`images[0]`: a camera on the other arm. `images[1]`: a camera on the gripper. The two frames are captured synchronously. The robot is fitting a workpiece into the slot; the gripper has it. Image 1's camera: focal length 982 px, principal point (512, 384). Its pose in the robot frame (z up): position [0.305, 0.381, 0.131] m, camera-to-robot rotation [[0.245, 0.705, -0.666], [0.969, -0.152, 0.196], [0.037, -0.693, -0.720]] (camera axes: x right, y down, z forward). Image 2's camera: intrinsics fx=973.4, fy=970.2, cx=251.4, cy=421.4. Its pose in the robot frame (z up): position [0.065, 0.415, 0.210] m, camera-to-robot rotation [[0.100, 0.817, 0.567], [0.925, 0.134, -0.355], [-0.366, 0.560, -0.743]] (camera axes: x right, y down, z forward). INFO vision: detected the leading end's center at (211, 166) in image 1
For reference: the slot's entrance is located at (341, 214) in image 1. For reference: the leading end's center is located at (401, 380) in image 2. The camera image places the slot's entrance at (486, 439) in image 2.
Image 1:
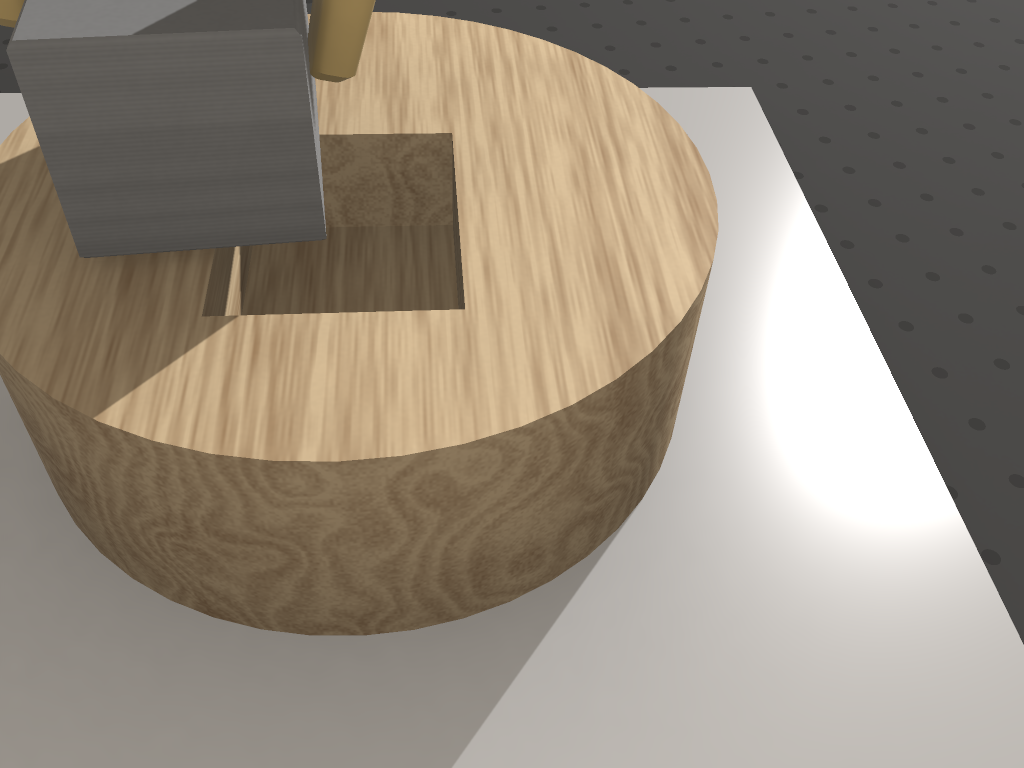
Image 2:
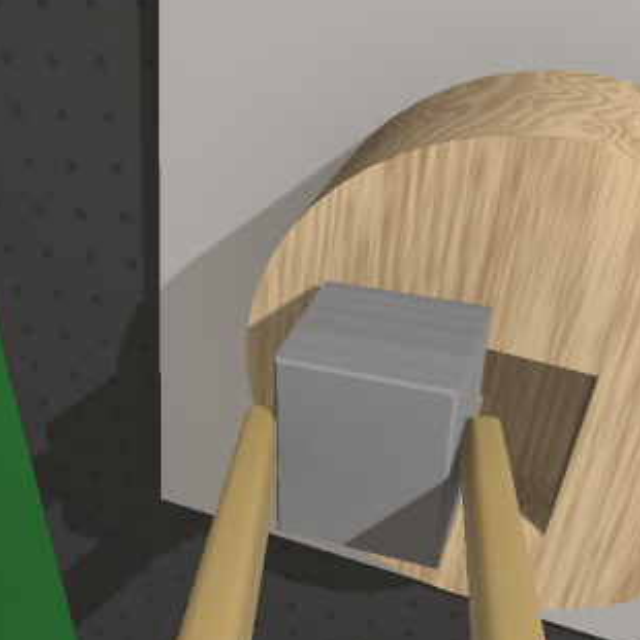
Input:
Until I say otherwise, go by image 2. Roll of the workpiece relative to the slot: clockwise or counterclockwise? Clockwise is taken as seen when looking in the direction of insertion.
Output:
counterclockwise
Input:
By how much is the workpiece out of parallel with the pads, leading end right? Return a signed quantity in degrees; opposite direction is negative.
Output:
14.2
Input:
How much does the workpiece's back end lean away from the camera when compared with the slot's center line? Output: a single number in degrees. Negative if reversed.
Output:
0.0
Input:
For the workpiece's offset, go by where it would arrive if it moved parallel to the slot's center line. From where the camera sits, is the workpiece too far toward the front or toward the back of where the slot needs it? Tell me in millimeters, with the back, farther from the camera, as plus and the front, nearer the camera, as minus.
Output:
-7.6 mm
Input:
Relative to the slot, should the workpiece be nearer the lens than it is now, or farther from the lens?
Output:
Farther
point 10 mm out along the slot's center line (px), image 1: (334, 154)
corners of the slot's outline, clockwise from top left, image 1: (238, 135), (452, 133), (465, 309), (201, 316)
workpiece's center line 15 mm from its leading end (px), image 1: (192, 74)
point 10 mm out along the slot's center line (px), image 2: (477, 467)
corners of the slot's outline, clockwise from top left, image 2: (423, 332), (598, 376), (544, 536), (392, 491)
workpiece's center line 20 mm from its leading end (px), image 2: (374, 436)
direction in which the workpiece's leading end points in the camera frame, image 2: [0.37, -0.56, 0.74]
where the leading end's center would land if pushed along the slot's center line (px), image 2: (403, 375)
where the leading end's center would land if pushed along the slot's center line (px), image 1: (213, 176)
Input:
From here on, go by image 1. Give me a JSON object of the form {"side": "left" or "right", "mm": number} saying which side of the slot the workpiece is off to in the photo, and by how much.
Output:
{"side": "left", "mm": 17.2}
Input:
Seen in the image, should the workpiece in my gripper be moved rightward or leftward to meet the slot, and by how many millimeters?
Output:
Rightward, 17.2 mm
